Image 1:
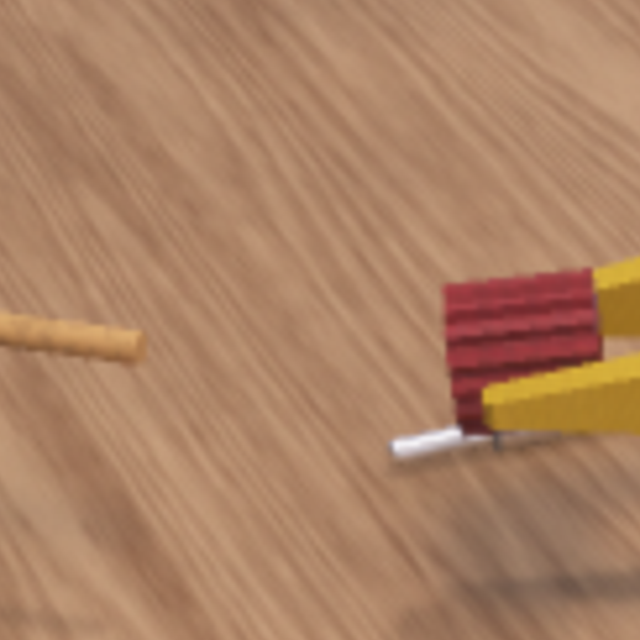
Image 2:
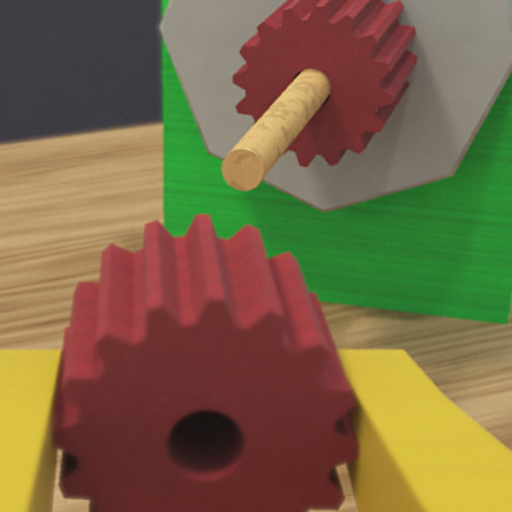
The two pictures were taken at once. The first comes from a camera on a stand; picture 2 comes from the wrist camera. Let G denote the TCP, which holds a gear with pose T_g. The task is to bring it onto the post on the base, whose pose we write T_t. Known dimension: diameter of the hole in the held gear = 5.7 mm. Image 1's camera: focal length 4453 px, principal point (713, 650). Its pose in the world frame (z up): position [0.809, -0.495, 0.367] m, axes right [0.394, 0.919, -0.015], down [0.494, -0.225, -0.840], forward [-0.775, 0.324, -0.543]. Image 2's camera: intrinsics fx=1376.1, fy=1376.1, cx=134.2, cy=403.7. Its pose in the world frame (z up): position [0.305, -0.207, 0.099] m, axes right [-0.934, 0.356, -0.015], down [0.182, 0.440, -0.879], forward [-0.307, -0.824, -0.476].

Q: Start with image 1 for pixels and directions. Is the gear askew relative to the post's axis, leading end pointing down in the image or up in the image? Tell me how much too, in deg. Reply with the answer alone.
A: down, 14.2°
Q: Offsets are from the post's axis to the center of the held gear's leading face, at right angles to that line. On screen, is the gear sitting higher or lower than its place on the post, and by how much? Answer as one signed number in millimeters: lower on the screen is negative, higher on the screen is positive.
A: +5 mm
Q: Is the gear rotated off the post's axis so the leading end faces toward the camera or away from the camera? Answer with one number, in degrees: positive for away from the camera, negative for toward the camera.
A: -14.2
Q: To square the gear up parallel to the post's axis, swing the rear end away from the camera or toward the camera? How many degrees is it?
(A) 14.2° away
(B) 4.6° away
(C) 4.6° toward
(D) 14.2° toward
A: D
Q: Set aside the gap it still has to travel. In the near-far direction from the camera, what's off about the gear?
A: It's too far from the camera.
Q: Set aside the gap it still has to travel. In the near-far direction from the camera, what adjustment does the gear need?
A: Move it nearer the camera.
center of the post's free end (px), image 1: (141, 348)
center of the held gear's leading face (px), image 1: (452, 361)
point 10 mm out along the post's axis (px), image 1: (203, 357)
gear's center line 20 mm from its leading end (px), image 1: (586, 346)
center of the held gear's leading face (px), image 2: (193, 339)
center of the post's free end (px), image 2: (242, 170)
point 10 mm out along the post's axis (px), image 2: (218, 198)
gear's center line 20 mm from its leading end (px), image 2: (204, 434)
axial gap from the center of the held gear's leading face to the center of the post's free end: 46 mm
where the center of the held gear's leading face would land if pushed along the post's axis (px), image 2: (311, 173)
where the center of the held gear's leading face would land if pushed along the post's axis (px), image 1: (162, 321)
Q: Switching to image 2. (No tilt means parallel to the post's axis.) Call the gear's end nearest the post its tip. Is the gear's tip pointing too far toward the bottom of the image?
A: Yes
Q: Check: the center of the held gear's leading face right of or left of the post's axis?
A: right
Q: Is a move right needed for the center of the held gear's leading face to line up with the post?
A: no
